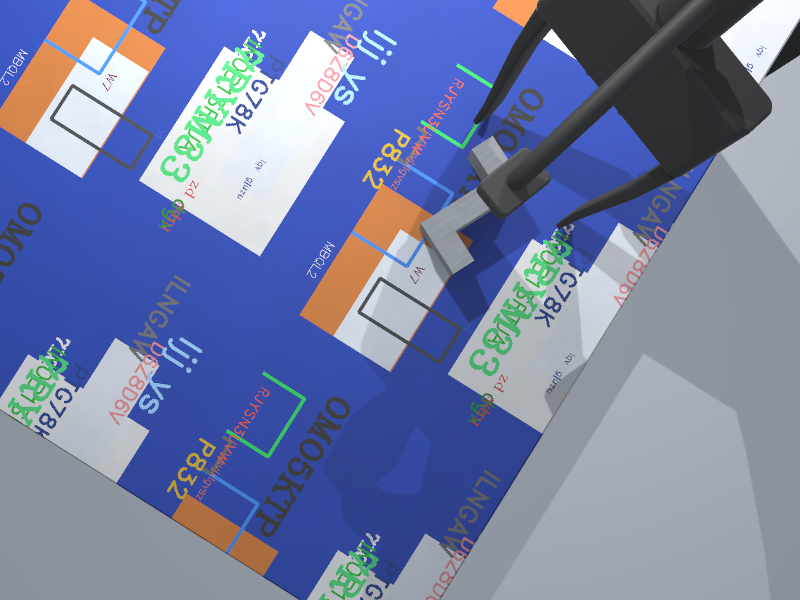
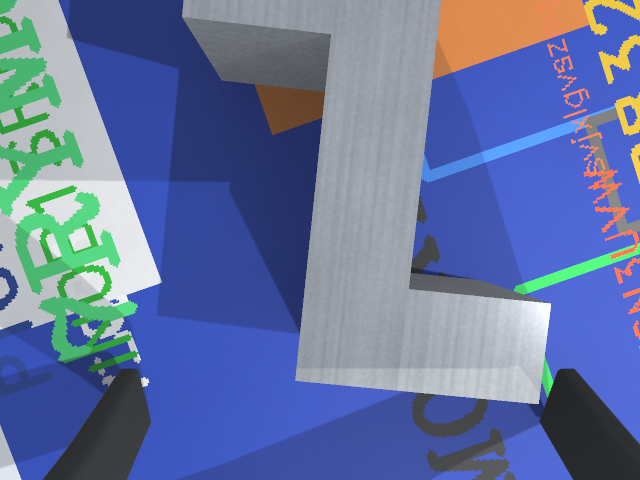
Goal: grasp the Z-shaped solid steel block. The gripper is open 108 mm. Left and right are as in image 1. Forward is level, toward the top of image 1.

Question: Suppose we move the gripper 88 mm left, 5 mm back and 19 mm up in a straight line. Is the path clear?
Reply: No
